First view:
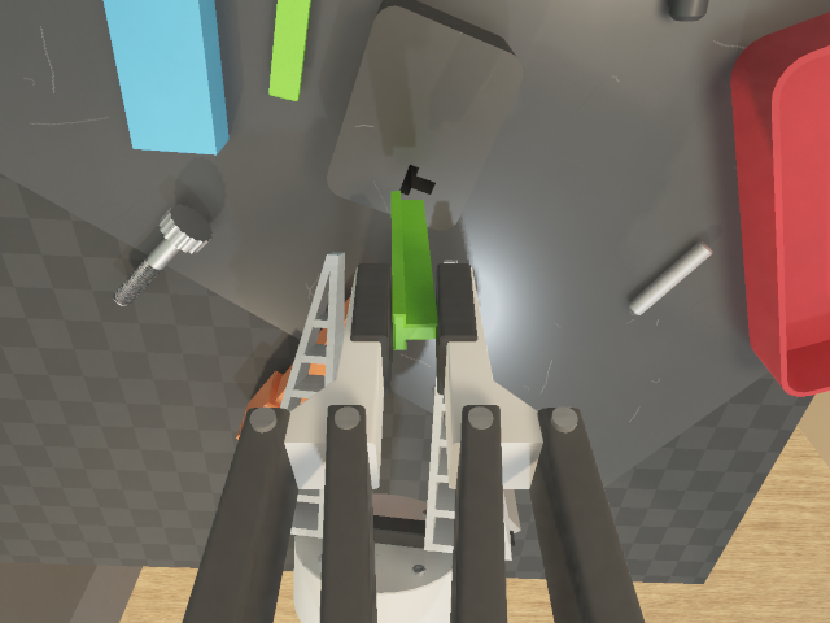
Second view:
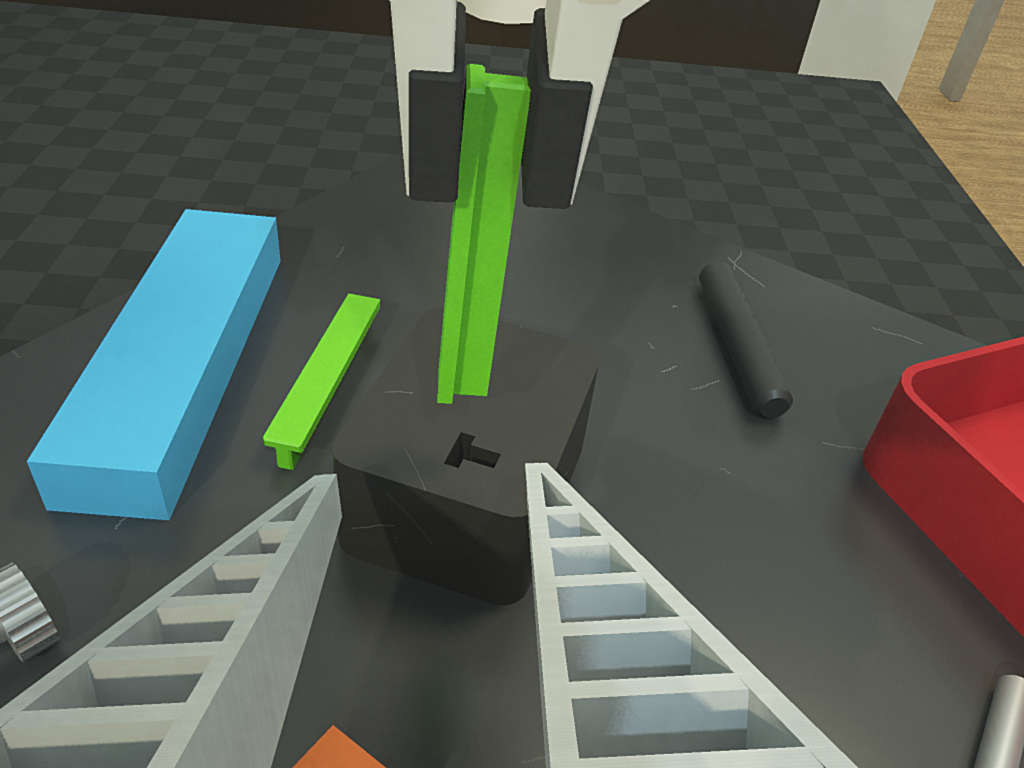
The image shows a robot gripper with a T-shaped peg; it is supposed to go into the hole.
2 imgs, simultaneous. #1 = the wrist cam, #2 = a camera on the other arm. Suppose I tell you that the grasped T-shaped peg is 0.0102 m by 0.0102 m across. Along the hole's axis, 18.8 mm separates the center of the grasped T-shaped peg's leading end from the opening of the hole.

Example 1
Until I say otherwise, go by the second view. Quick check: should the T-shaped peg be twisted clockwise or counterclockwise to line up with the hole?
clockwise
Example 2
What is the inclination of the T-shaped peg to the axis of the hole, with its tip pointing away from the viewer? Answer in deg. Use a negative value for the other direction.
1
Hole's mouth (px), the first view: x=418, y=183
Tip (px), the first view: x=407, y=205
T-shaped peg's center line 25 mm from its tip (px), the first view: x=409, y=243
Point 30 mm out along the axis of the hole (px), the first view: x=419, y=221
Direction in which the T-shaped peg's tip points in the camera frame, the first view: [-0.04, -0.58, 0.82]
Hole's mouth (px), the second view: x=474, y=454
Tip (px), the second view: x=462, y=389
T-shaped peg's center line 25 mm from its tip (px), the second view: x=473, y=293
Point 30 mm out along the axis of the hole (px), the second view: x=483, y=349
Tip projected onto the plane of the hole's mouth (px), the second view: x=458, y=452
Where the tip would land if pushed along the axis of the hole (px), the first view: x=408, y=182
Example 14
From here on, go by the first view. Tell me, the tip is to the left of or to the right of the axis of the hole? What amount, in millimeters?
3.7 mm left
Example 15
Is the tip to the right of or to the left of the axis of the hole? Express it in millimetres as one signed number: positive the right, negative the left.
-3.7
